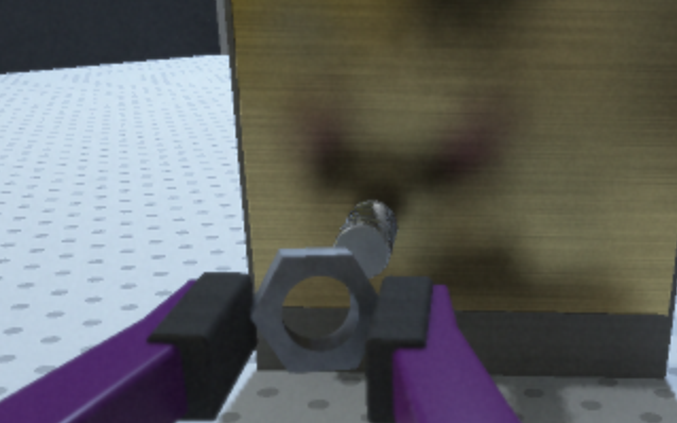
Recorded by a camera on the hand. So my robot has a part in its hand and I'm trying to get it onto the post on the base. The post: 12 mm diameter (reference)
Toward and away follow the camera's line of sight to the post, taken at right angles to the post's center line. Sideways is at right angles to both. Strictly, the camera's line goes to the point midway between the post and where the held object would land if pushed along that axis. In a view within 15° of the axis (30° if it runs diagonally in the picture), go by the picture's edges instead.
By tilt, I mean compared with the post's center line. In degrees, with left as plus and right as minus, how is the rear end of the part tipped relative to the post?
-10.0°
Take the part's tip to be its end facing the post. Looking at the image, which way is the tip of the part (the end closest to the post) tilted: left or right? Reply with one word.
left
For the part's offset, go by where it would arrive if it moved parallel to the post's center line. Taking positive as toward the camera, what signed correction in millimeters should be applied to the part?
+2 mm
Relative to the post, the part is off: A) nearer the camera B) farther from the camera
B
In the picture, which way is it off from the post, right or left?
left
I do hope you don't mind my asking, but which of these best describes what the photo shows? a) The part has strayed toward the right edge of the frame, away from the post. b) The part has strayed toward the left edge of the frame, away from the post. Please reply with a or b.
b
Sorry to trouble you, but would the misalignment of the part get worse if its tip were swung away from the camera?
Yes
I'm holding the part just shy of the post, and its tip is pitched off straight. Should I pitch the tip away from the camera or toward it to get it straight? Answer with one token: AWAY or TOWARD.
TOWARD
